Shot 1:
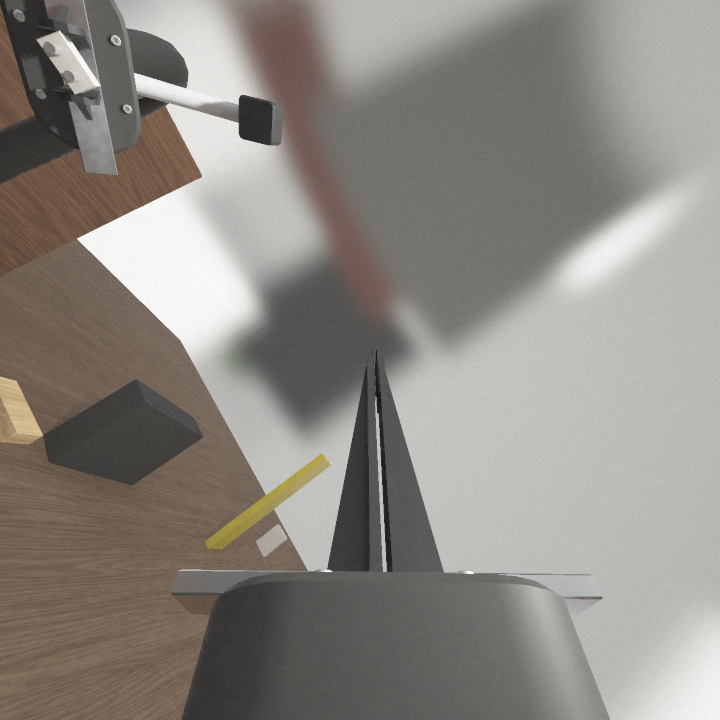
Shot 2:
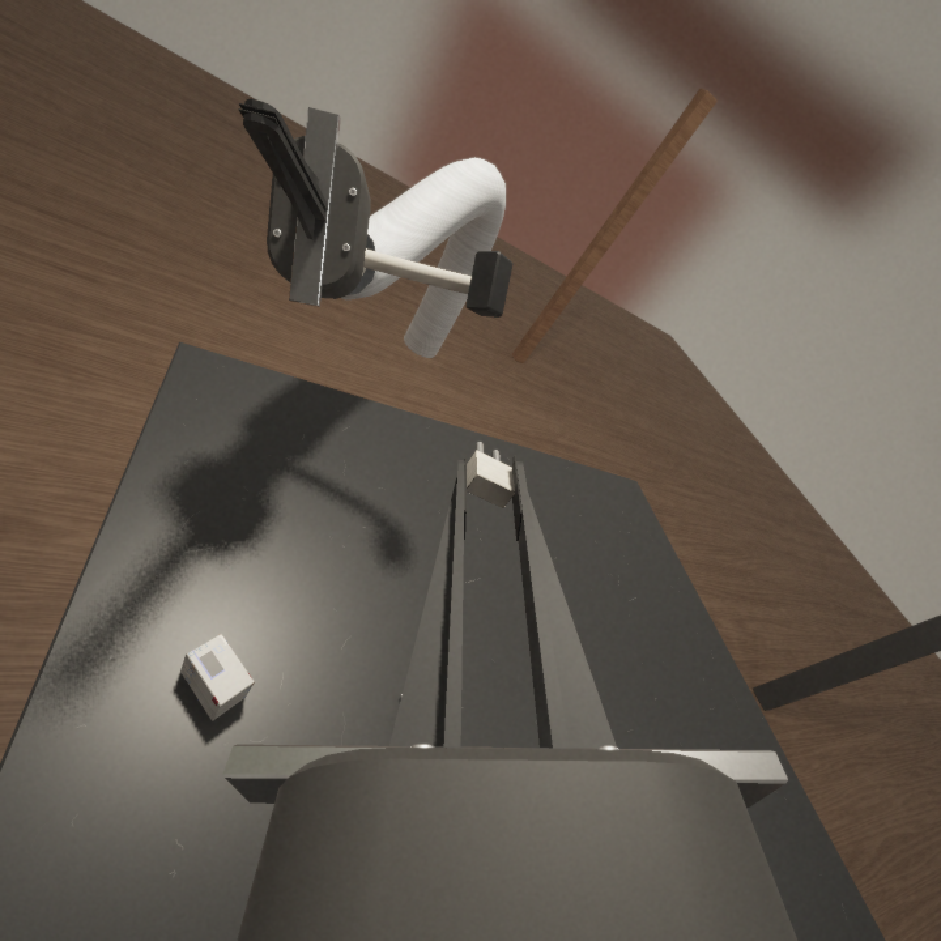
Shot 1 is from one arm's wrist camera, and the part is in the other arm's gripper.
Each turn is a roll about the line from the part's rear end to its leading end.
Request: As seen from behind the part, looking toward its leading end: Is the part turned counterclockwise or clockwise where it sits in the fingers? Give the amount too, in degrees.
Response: 28° clockwise
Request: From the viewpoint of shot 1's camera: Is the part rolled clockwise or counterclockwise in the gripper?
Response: counterclockwise
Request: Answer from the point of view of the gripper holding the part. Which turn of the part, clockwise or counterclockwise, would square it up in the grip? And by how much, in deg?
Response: 28° counterclockwise
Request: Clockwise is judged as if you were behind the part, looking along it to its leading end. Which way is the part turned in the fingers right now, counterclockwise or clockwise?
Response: clockwise
